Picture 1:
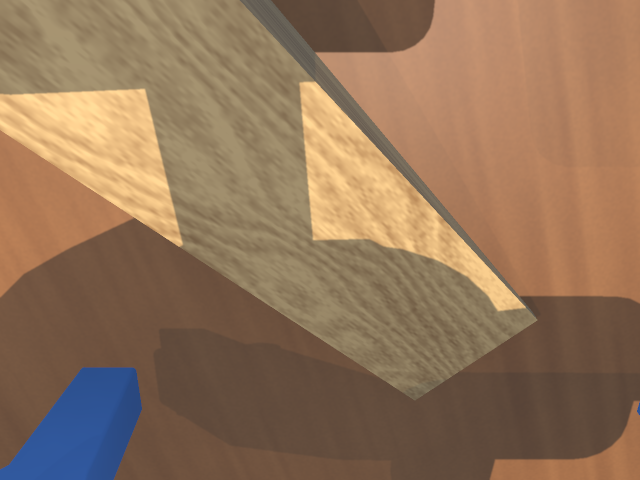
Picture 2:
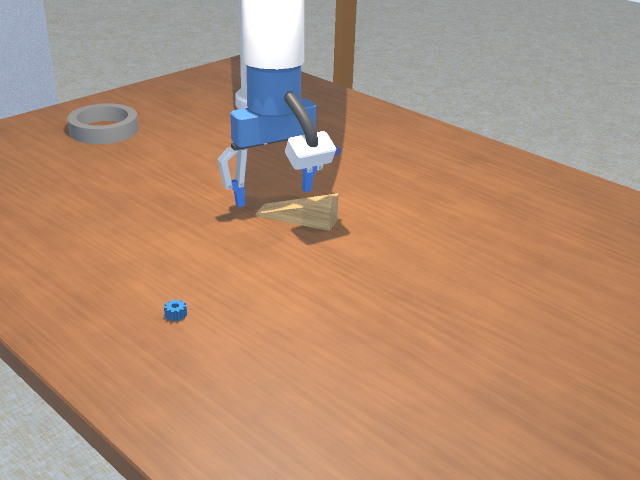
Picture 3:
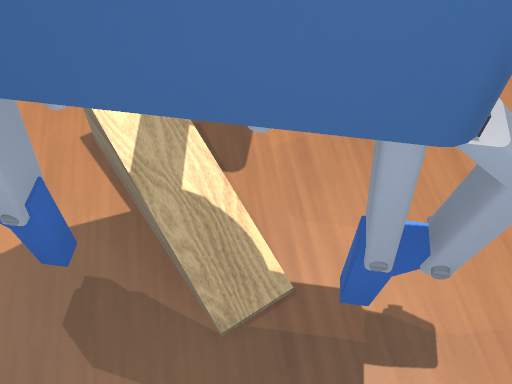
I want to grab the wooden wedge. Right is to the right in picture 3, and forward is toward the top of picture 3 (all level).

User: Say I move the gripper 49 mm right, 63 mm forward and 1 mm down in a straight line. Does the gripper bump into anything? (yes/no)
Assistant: yes
